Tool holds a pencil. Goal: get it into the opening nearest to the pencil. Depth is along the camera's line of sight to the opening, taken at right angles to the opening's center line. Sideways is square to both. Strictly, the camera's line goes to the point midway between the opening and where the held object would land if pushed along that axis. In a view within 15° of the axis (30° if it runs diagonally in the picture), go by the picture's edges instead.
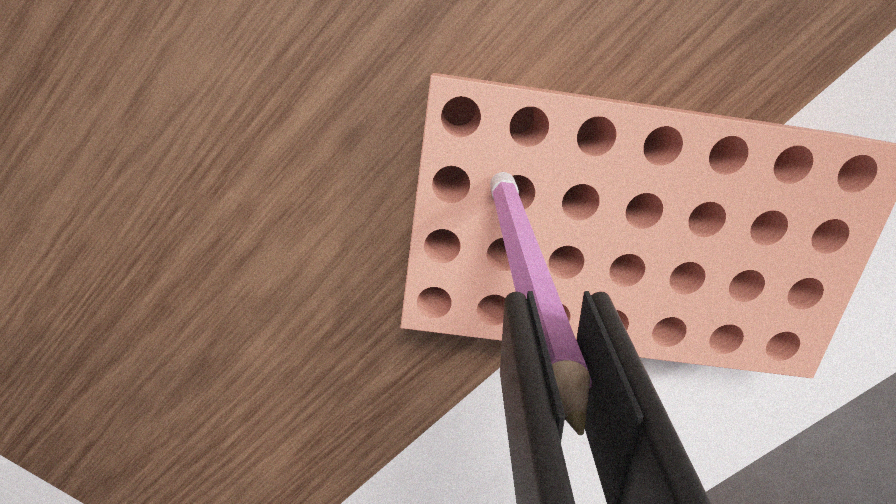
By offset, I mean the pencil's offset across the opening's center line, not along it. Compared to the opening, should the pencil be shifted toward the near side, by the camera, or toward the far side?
Toward the far side, 6.9 mm.
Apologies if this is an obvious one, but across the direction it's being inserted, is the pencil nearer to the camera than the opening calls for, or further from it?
nearer
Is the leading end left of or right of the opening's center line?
Left
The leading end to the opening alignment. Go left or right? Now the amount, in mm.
Right, 3.4 mm
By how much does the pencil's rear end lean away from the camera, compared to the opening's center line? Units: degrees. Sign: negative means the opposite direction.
2
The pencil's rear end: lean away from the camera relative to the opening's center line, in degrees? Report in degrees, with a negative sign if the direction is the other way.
2
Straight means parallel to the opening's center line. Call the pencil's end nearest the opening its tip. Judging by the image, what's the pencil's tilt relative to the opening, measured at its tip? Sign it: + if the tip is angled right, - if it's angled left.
2°
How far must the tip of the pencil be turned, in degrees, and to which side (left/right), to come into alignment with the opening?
2 degrees, left
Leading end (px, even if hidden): (502, 183)
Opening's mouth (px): (516, 193)
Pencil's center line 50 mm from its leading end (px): (515, 226)
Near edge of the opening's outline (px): (508, 176)
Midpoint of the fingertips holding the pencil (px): (552, 337)
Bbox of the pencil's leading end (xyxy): [492, 173, 512, 193]
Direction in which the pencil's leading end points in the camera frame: [0.01, -0.39, 0.92]
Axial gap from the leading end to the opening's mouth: 1.9 mm
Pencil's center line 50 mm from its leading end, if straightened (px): (518, 220)
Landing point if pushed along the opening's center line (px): (501, 182)
